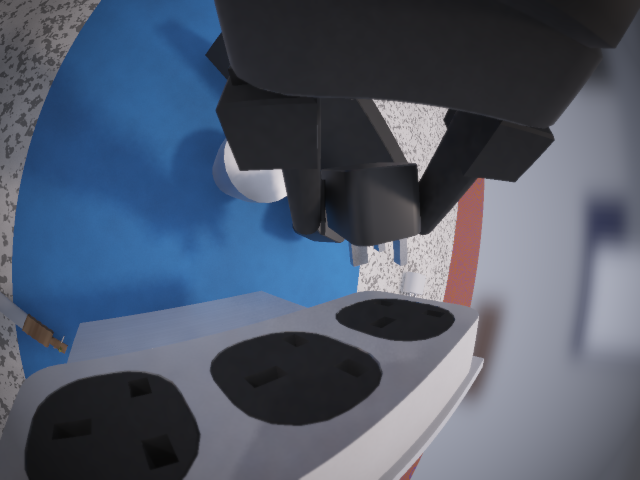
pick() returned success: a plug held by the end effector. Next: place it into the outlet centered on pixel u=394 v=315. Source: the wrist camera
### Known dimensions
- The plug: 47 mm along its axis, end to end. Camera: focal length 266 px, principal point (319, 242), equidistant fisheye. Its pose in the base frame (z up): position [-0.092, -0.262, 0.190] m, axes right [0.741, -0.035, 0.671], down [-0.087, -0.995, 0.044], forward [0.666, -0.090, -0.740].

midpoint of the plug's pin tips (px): (373, 260)
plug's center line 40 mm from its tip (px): (366, 180)
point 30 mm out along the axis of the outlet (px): (396, 231)
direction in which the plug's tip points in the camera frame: [0.13, 0.94, 0.31]
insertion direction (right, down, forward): [0.04, 1.00, 0.09]
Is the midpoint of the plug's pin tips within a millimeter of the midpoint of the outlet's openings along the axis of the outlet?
no
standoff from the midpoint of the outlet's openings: 13 mm
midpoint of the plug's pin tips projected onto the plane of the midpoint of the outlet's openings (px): (373, 285)
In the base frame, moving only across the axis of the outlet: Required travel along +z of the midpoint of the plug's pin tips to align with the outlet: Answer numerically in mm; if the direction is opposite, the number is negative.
32
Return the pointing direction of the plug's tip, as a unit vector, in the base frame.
[0.22, -0.97, -0.10]
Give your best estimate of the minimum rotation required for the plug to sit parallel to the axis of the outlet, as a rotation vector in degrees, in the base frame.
[-6, 0, -13]
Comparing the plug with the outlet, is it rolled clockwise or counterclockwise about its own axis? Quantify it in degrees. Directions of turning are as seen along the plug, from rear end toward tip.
clockwise, 28°
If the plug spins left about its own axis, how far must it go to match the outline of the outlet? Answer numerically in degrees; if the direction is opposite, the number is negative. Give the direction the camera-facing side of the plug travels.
-28
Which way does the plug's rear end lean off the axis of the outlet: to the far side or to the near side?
near side
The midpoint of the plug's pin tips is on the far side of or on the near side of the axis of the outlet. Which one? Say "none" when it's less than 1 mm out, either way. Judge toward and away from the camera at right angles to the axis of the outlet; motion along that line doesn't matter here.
far side
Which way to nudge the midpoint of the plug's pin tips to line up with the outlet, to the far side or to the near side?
near side
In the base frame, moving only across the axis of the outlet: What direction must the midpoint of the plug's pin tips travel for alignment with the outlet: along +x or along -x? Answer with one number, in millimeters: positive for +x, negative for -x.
-29
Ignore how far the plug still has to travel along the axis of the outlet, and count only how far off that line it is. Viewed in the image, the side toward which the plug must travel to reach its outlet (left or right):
Right
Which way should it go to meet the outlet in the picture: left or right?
Right
